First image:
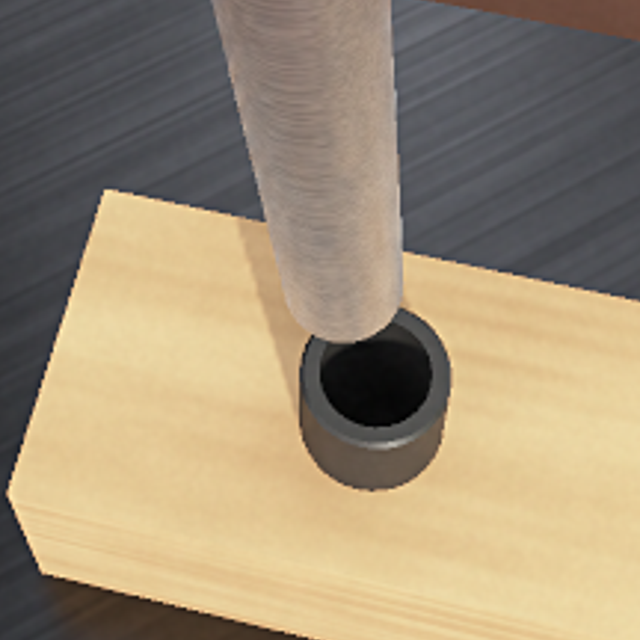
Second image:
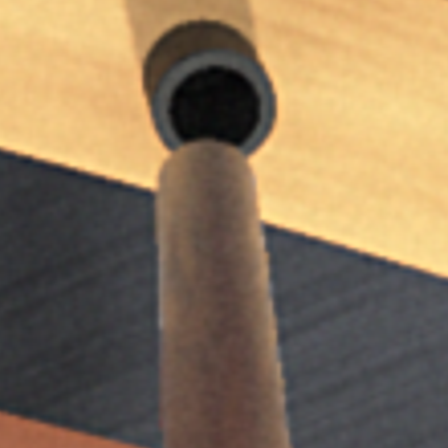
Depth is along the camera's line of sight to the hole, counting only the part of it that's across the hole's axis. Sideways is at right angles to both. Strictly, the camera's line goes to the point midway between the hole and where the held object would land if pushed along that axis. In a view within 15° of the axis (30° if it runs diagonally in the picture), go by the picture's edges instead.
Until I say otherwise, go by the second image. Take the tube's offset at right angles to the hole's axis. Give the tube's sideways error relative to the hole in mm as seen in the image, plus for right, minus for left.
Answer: -3.4 mm
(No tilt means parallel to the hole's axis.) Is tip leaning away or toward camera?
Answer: toward
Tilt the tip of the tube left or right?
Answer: Left
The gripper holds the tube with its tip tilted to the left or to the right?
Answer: The tip is tilted to the right.
